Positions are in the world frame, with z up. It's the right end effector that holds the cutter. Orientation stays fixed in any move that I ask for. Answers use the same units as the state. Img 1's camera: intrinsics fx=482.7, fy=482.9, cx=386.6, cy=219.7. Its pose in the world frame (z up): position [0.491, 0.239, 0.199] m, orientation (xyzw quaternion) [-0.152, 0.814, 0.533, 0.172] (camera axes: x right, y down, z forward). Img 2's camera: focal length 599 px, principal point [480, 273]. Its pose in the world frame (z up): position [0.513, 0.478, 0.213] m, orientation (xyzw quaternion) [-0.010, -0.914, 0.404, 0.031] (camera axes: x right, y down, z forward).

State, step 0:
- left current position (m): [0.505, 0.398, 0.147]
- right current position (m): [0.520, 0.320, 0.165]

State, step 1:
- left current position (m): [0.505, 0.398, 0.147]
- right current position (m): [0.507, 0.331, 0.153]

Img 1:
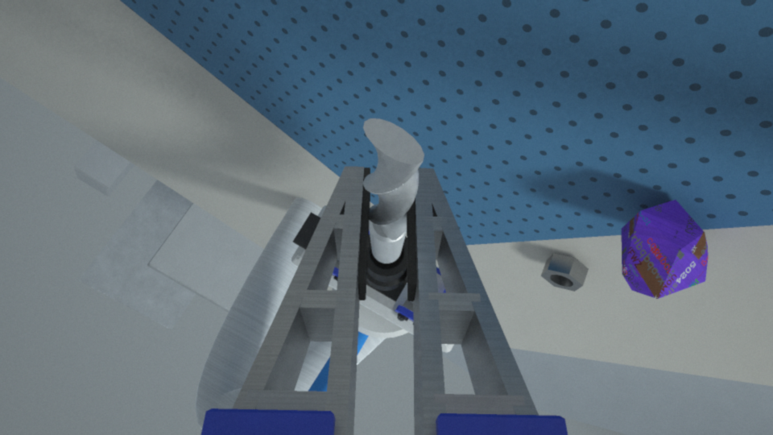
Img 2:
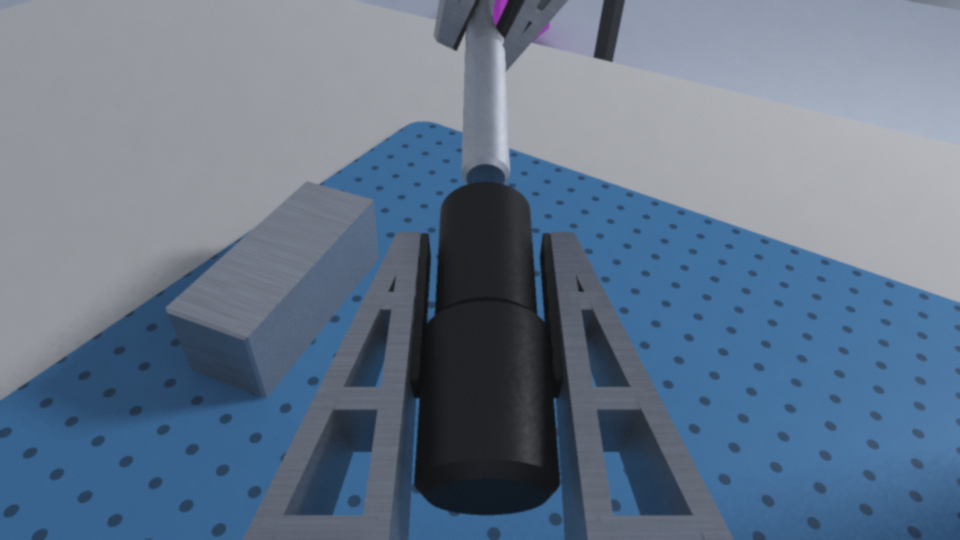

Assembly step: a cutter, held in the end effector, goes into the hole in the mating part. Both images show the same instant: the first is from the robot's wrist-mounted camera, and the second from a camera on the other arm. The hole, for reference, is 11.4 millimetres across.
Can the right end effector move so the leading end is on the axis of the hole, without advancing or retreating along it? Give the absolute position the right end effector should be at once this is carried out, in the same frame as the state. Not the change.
[0.507, 0.331, 0.152]
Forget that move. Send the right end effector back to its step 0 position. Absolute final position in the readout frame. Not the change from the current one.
[0.520, 0.320, 0.165]
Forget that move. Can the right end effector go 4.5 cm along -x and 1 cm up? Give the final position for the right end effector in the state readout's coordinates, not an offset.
[0.462, 0.331, 0.163]
